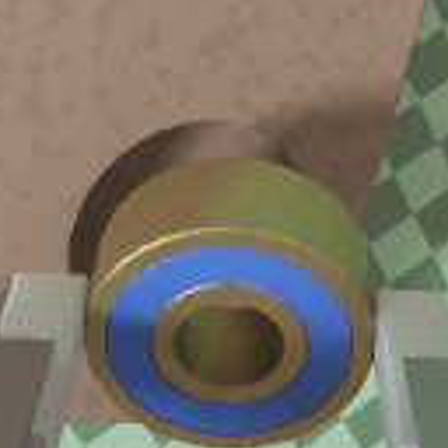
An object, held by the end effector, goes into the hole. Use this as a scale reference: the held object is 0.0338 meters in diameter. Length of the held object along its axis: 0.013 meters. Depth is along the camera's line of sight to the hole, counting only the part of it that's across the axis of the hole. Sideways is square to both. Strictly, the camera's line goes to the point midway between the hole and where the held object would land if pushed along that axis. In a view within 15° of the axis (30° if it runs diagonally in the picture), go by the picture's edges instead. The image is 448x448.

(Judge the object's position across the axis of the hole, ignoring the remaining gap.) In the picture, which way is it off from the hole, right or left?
right
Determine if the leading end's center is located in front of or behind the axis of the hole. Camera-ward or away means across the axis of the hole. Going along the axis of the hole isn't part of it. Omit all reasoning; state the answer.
in front
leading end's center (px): [233, 268]
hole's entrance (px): [195, 239]
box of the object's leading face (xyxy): [99, 158, 367, 368]
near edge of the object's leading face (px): [168, 169]
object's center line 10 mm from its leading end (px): [230, 327]
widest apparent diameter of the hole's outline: 253 px
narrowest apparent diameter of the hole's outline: 206 px
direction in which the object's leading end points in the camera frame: [0.02, -0.42, 0.91]
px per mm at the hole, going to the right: 7.4
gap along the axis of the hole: 14.6 mm
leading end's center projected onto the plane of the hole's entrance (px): [195, 214]
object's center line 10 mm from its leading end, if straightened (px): [263, 311]
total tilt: 24.6 deg
